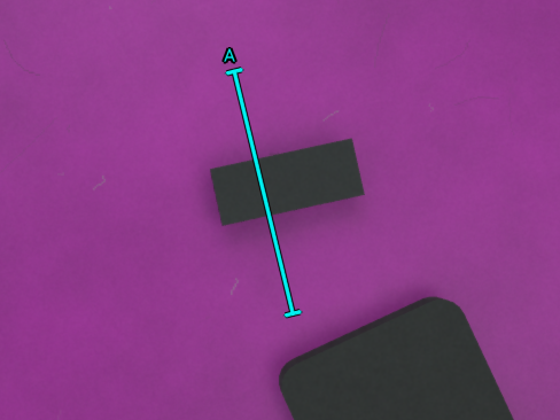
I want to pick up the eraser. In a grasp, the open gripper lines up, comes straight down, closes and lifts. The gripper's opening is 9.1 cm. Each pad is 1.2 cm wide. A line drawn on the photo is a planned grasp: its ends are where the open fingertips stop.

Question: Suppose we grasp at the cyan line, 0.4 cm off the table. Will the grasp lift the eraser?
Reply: Yes
